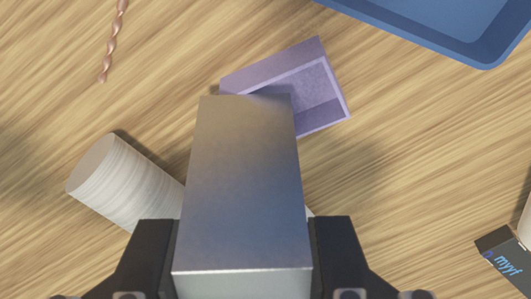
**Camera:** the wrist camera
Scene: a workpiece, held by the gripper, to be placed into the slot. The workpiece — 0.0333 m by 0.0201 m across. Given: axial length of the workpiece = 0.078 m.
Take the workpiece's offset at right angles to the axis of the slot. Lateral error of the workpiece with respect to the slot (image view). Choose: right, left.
Left

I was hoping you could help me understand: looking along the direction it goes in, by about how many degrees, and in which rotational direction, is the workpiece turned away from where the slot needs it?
24° clockwise

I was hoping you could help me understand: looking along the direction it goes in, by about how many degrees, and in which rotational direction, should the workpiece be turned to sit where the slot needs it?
24° counterclockwise

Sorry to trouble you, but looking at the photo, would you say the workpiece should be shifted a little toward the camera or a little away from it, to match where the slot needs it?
toward

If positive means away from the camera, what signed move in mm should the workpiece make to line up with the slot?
-2 mm
